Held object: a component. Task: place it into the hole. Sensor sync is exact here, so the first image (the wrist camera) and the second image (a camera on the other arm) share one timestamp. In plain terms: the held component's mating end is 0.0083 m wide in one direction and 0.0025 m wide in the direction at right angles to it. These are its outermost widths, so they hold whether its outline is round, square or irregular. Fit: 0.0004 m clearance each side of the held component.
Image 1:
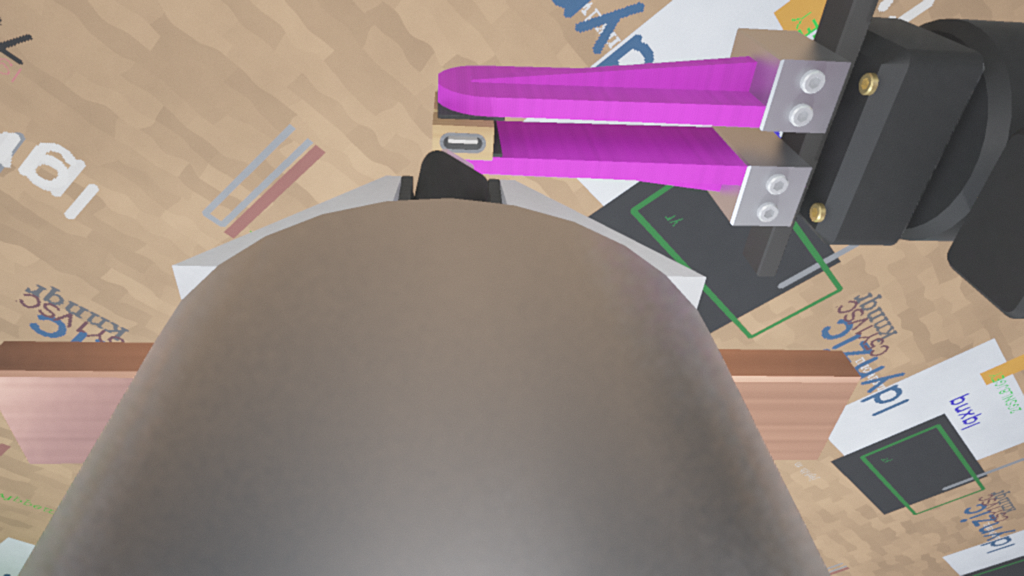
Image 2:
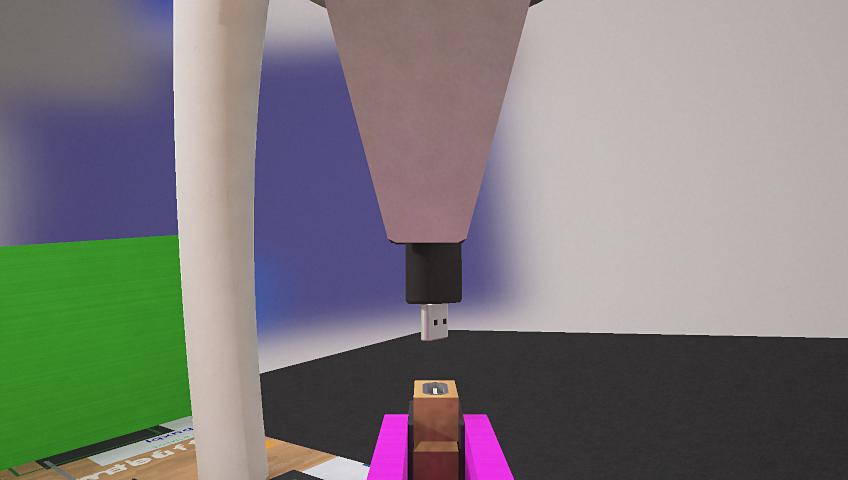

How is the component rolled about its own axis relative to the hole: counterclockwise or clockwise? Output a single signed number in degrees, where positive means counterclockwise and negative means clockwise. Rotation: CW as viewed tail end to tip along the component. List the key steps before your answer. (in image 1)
Across its tip, its midline runs from (440, 150) to (472, 170)
Matched to the hole, that would run from (438, 159) to (475, 161)
So it's rolled about 30° clockwise
Final answer: -30
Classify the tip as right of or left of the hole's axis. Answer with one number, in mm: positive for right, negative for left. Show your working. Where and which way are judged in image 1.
Tip at (456, 160), hole at (462, 143)
Gap along the axis ≈ 9.4 mm
Pushed straight in, it lands at (457, 143)
Its miss has a component of 5.8 px left
Scale that way ≈ 4.38 px/mm
Offset = 5.8 / 4.38 = 1.3 mm
Final answer: -1.3
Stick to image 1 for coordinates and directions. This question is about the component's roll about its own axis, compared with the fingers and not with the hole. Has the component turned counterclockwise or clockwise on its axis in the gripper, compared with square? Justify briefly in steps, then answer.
Across its tip, its midline runs from (440, 150) to (472, 170)
Square in the fingers, that would run from (438, 159) to (475, 161)
So it's rolled about 30° clockwise
Final answer: clockwise
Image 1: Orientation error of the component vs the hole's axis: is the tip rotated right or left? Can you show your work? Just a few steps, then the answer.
Tip at (456, 160)
10 mm back along its center line: (454, 181)
If it were straight, that would be at (456, 181)
The difference has a component of 2.3 px left
At about 4.91 px/mm, that's 2.3 / 4.91 = 0.5 mm
Its tail end leans asin(0.5 / 10) = 3° that way, so its tip points right
Final answer: right
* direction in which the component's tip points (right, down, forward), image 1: [-0.01, -0.58, 0.82]
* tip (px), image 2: (434, 338)
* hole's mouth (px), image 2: (435, 388)
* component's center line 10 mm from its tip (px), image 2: (434, 287)
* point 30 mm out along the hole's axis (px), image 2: (435, 233)
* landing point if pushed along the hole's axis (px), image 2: (434, 386)
